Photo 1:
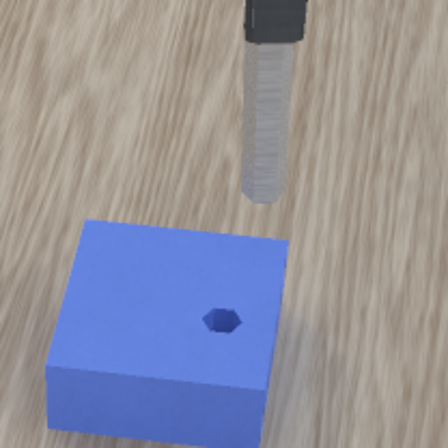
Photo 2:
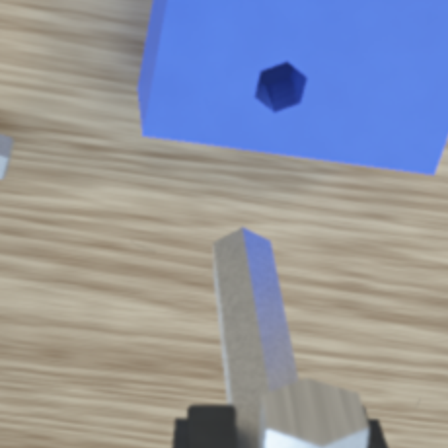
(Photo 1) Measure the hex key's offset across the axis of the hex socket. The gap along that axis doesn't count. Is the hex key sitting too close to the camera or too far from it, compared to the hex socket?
Too close
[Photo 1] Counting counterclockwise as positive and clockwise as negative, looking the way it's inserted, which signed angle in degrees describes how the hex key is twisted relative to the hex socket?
11°
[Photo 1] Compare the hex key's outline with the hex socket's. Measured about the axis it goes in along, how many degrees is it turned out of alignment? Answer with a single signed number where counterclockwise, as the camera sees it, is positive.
+11 degrees
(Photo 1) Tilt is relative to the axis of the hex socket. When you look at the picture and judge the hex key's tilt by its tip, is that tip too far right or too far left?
The tip is too far right.
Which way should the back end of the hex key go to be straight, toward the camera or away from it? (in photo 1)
Away from the camera, by 3°.
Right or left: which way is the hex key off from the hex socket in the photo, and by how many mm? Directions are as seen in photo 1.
Right, 6.7 mm
